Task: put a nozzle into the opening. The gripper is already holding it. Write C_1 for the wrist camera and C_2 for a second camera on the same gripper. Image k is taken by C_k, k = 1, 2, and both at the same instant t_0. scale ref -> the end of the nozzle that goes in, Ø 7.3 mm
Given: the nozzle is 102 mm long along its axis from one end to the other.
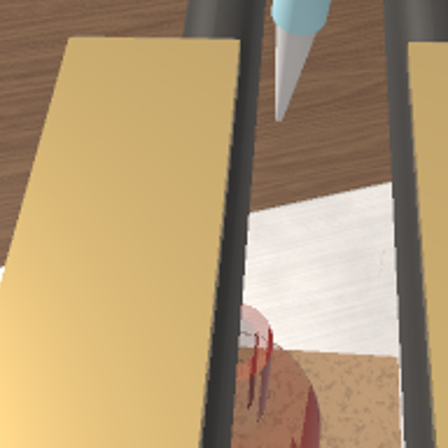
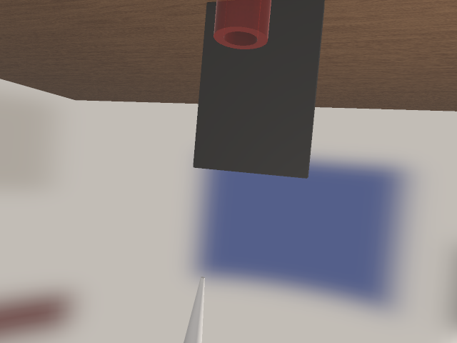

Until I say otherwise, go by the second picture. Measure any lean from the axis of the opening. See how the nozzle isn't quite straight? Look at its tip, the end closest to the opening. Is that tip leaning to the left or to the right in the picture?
Right
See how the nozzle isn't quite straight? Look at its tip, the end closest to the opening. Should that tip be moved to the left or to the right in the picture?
Left
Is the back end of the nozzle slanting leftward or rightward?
It slants leftward.
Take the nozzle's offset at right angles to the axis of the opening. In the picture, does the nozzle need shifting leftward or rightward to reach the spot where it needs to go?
It needs shifting rightward.
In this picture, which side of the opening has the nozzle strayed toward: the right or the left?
It has strayed toward the left.
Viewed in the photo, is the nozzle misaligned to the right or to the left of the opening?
Left
